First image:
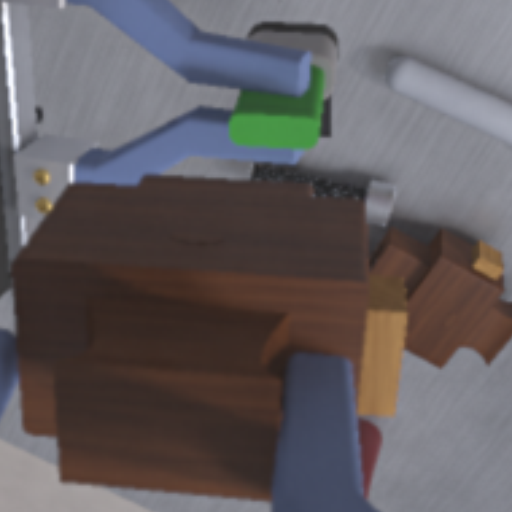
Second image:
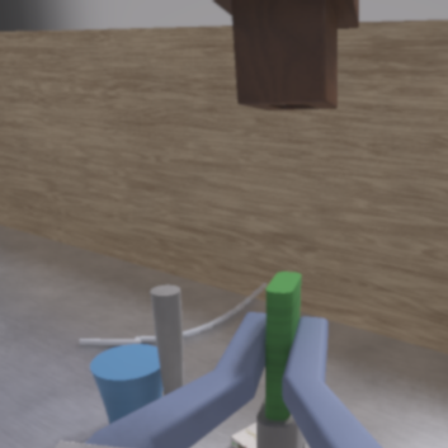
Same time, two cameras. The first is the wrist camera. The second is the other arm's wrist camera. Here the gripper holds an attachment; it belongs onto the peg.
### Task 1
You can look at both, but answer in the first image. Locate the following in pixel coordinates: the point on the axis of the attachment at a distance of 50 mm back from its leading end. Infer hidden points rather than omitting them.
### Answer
(187, 357)
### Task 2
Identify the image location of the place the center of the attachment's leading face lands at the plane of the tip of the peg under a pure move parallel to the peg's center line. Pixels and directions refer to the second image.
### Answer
(289, 288)
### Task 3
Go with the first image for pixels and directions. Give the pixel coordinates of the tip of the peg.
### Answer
(273, 131)
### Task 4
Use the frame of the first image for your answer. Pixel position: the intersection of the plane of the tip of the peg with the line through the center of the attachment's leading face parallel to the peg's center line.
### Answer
(248, 140)
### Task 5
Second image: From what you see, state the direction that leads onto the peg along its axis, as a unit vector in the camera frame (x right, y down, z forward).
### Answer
[-0.04, 0.94, 0.34]
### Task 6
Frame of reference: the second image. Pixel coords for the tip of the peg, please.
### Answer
(284, 281)
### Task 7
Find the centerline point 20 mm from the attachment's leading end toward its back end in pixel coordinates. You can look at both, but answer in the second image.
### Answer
(289, 10)
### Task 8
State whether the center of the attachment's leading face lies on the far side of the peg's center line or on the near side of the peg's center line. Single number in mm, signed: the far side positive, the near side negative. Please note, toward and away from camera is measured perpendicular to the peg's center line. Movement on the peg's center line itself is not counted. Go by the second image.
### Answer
-5.8
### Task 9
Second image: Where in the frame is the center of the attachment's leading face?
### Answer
(292, 106)
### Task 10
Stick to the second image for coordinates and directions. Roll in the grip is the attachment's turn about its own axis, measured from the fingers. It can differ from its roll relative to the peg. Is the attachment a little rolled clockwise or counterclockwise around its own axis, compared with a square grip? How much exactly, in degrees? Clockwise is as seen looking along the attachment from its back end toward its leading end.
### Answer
0.0°
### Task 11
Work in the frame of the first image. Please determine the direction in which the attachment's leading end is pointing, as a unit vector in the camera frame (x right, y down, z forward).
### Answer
[0.13, -0.45, 0.88]
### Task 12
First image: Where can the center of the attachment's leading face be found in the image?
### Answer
(224, 227)
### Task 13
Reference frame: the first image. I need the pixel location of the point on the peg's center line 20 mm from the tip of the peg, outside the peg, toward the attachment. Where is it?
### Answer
(266, 165)
